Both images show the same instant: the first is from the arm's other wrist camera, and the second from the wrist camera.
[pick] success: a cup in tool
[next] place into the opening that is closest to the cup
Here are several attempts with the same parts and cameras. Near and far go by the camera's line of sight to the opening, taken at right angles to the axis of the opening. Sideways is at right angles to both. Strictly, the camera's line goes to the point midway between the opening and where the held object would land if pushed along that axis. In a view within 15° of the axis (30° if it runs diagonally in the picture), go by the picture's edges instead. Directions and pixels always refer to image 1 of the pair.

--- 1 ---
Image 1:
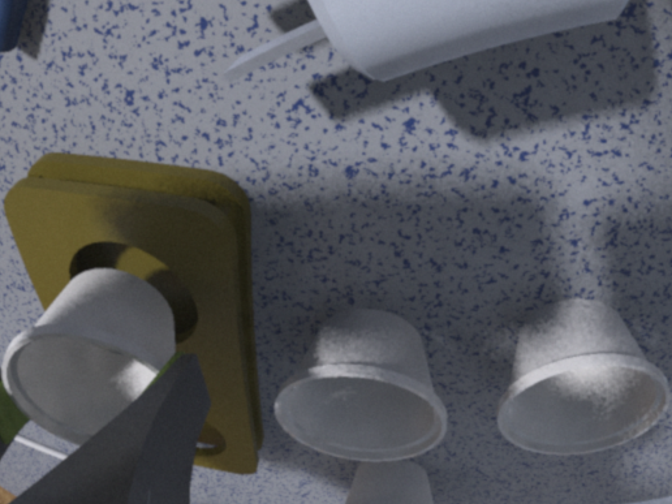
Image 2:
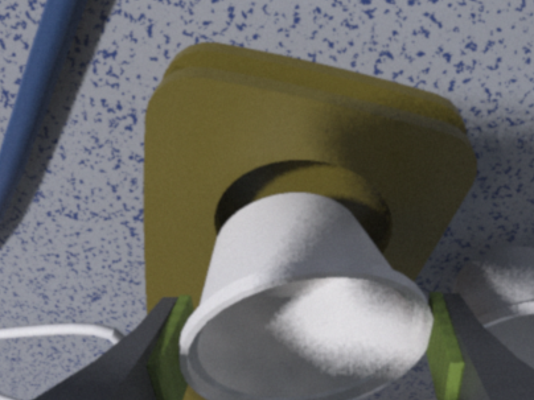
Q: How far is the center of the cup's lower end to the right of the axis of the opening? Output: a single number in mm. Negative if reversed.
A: -1.0
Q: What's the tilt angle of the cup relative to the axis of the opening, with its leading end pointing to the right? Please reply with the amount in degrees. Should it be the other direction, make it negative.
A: -7
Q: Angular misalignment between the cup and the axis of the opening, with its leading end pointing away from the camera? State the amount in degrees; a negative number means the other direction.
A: +9
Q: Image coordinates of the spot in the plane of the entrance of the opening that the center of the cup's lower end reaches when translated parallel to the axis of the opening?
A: (124, 301)

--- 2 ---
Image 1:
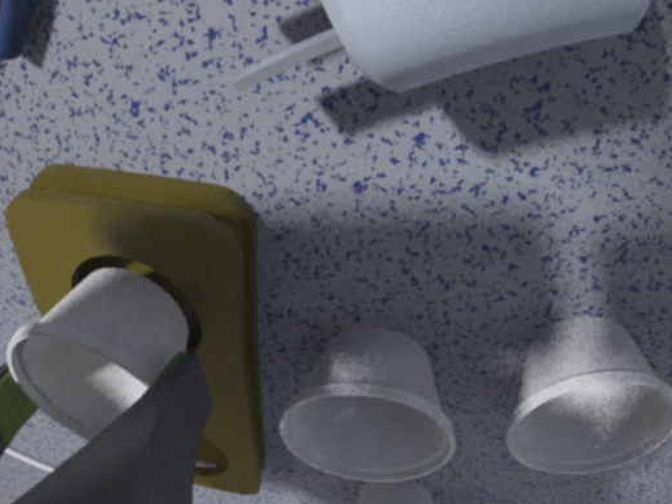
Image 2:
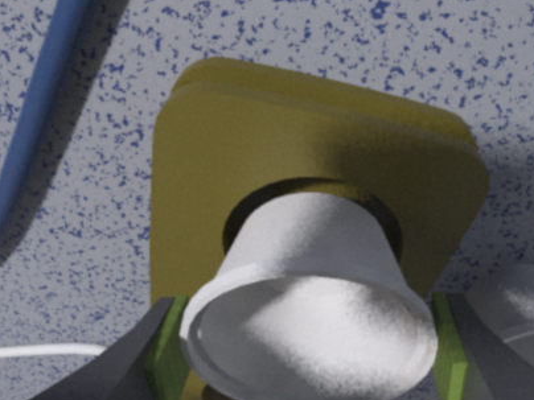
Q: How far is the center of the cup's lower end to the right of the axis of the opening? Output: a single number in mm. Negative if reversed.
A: 0.0
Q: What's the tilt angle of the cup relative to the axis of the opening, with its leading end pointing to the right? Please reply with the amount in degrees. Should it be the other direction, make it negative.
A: 0
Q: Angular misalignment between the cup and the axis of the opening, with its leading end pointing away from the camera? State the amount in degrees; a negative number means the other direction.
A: 0
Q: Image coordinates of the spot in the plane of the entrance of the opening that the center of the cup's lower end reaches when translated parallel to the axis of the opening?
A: (133, 314)

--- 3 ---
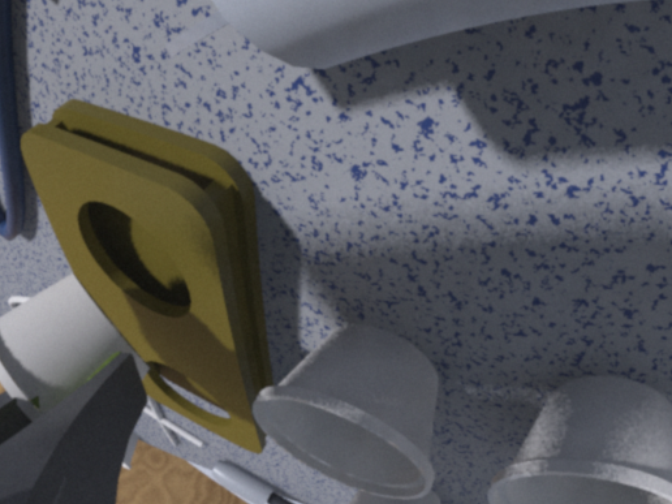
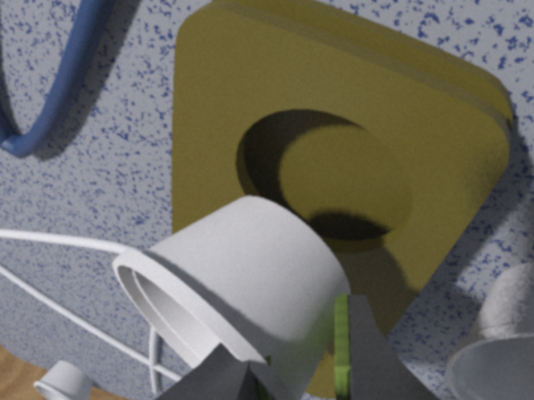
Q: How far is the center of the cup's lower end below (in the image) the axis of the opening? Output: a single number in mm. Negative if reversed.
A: +4.2
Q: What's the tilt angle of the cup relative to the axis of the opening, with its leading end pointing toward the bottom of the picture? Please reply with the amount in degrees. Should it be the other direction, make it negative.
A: +8
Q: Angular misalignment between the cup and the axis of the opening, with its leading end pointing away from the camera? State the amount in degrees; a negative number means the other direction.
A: -18
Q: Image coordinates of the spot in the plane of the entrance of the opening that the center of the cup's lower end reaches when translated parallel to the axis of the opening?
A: (138, 286)

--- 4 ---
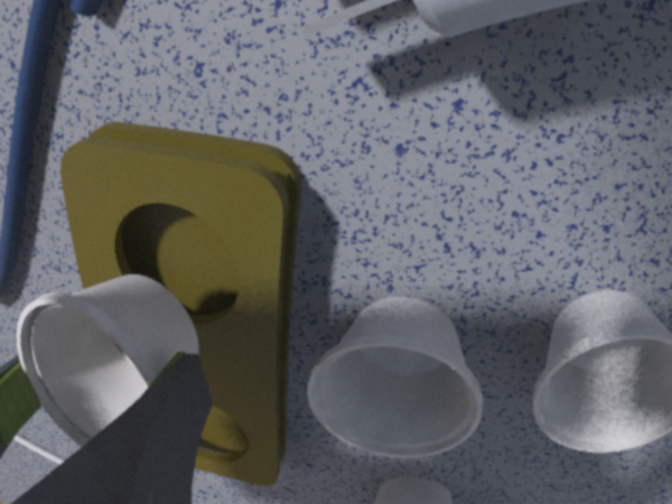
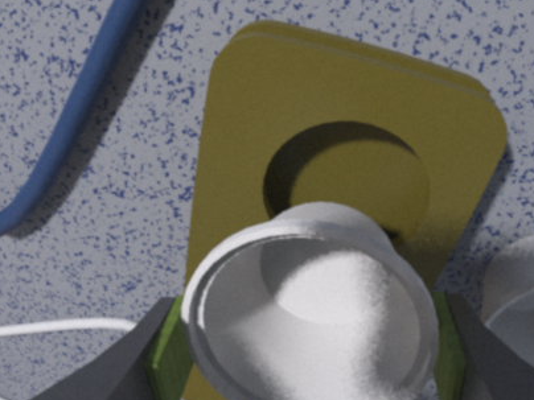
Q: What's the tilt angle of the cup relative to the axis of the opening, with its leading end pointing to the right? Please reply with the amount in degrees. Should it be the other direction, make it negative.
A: +11
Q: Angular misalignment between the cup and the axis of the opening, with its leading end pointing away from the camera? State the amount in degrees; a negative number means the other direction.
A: +4
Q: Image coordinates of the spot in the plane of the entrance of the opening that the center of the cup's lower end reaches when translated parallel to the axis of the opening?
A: (172, 296)

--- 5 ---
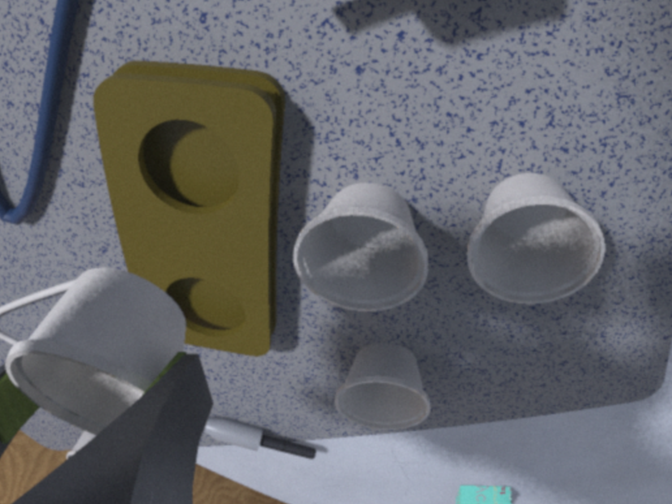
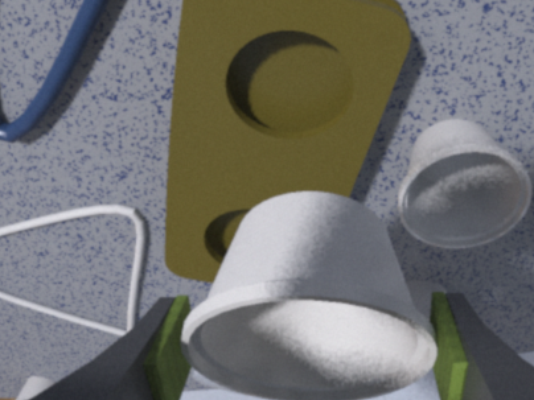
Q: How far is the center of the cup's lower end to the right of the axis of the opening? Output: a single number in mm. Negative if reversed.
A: +4.7
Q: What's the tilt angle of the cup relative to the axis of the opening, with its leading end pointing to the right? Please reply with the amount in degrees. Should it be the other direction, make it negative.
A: -3
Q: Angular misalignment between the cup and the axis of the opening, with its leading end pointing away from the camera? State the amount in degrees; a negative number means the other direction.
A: -4
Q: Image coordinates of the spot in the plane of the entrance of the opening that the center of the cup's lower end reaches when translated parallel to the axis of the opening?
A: (209, 166)
